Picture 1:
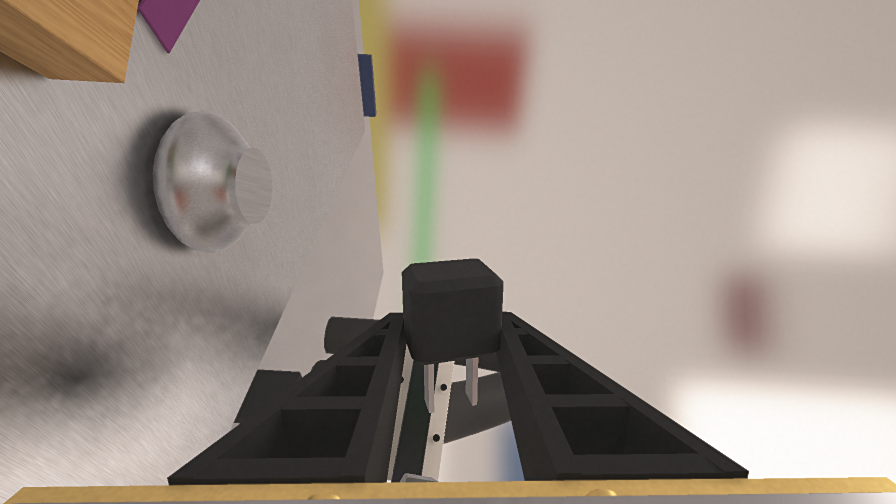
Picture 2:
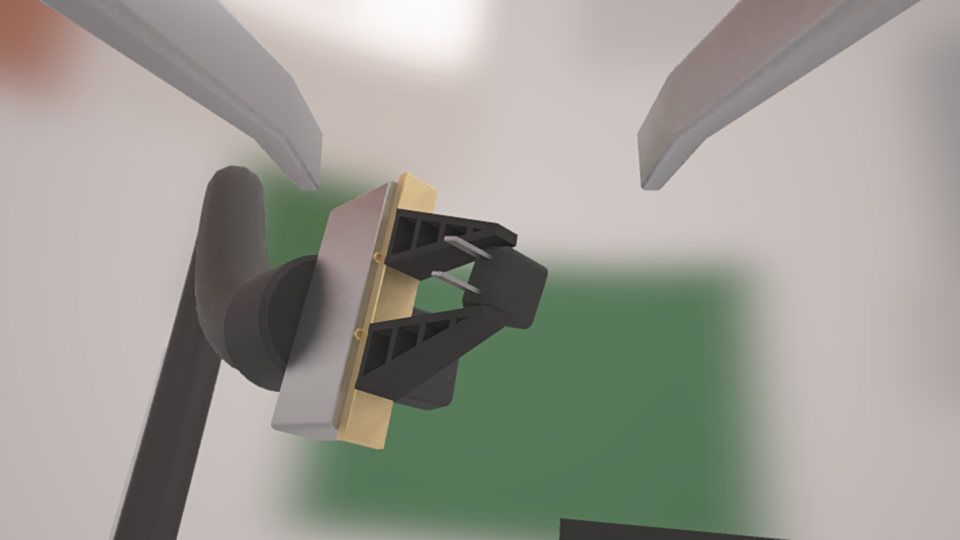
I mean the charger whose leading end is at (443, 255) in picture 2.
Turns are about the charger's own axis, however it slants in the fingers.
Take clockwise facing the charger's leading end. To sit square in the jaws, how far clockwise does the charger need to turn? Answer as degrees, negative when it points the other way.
-14

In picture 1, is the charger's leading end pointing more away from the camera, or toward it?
Away

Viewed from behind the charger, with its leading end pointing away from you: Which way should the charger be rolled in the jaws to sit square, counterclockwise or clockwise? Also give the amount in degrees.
14 deg clockwise

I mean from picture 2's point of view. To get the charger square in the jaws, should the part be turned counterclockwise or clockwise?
Counterclockwise
